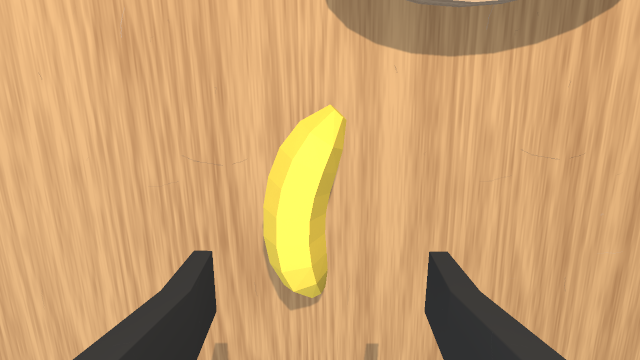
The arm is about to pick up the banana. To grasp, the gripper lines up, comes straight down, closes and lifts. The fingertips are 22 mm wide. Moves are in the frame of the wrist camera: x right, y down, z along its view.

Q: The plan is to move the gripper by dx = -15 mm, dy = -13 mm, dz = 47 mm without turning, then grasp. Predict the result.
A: The fingers miss it, and close on air.

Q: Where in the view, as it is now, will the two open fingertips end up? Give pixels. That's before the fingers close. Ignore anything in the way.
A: (205, 224) and (363, 224)
